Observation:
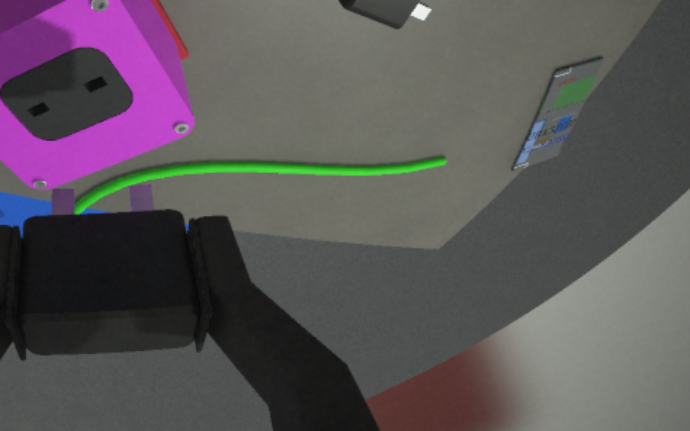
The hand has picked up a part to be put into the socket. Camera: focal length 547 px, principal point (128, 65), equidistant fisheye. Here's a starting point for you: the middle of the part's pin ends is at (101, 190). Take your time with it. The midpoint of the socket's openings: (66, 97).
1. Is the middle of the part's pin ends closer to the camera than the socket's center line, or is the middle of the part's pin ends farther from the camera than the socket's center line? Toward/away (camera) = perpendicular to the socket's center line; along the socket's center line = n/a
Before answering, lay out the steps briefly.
Tip at (101, 190), socket at (66, 97)
Gap along the axis ≈ 35.4 mm
Pushed straight in, it lands at (97, 107)
Its miss has a component of 10.3 px farther from the camera
Scale that way ≈ 2.21 px/mm
Offset = 10.3 / 2.21 = 4.7 mm
So: farther
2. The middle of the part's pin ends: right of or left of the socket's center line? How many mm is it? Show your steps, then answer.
Tip at (101, 190), socket at (66, 97)
Gap along the axis ≈ 35.4 mm
Pushed straight in, it lands at (97, 107)
Its miss has a component of 30.8 px right
Scale that way ≈ 3.01 px/mm
Offset = 30.8 / 3.01 = 10.2 mm
So: 10.2 mm right
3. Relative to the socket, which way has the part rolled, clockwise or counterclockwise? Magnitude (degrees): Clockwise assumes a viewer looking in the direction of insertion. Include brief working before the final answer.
Across its tip, its midline runs from (52, 192) to (150, 187)
Matched to the socket, that would run from (60, 207) to (145, 172)
So it's rolled about 28° clockwise
So: 28° clockwise
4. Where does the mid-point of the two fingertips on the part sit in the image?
(105, 246)
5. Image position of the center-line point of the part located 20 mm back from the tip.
(104, 245)
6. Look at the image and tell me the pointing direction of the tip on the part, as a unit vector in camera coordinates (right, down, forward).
[-0.08, -0.56, 0.82]
